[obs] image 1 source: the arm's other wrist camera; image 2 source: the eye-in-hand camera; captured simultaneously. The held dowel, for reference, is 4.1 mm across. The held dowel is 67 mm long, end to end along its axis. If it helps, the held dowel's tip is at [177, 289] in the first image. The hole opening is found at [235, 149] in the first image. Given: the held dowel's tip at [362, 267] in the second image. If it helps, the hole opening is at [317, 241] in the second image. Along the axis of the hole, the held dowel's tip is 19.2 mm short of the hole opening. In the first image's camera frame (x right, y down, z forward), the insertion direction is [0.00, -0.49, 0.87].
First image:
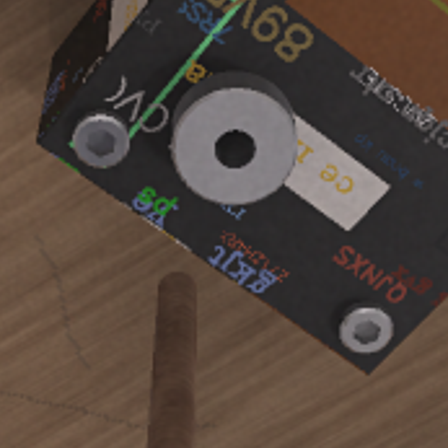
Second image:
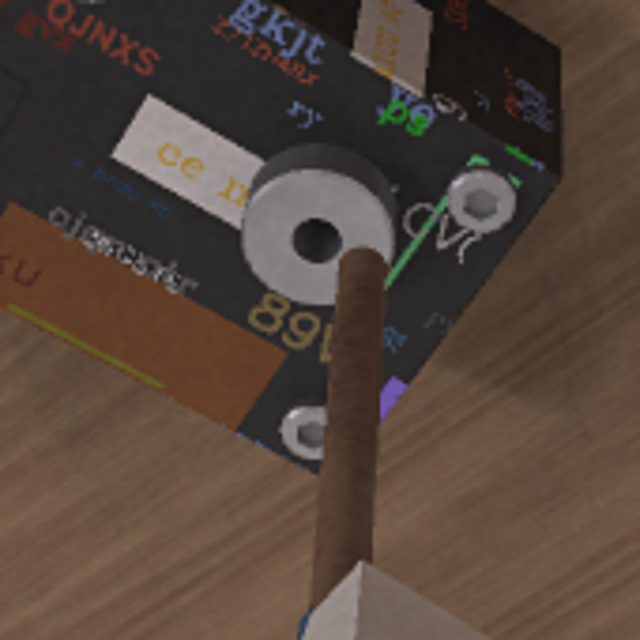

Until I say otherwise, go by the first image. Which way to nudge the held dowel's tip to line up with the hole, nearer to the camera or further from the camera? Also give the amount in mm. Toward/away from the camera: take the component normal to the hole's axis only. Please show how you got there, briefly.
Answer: The first image: tip at [177, 289], hole at [235, 149]
The second image: tip at [362, 267], hole at [317, 241]
Let g be the gap along the axis, d the offset away from the first image's camera, and s the offset to the right in the first image
s ≈ -7.0 mm
In the first image it looks 13.7 mm out along the axis: 0.39 g + 0.92 d + 0.05 s = 13.7
In the second image it looks 1.4 mm out along the axis: 0.48 g - 0.82 d + 0.3 s = 1.4
Solving: g = 19.4 mm, d = 7.1 mm
Answer: nearer, 7.1 mm
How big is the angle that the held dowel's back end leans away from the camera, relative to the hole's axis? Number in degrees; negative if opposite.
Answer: -4
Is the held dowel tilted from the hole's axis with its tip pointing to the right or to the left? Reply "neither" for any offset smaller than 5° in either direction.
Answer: neither
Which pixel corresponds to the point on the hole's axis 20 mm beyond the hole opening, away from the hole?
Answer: [242, 228]
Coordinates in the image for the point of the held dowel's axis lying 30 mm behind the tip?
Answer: [171, 437]
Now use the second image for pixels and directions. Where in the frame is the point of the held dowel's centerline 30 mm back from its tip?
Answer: [347, 492]
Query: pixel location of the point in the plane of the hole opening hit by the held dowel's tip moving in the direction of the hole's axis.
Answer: [377, 163]
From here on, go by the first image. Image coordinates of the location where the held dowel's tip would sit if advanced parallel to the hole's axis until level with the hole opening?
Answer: [176, 209]
